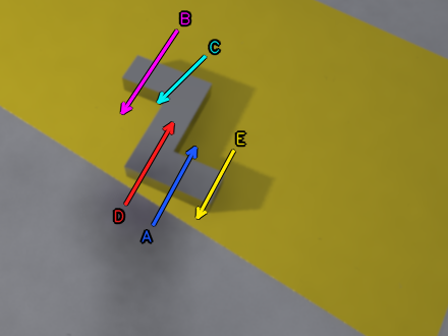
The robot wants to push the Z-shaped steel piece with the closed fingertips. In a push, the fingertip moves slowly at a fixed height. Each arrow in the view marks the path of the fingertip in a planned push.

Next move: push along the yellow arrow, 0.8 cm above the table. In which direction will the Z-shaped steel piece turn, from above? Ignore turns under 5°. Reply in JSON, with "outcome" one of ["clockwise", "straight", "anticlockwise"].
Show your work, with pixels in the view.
The push goes from (233, 151) to (197, 217).
In the view, it goes mostly down.
The center of mass is at (170, 128).
The push's line passes right of the center of mass.
Pushing down, right of the center of mass, turns it clockwise.
Answer: {"outcome": "clockwise"}
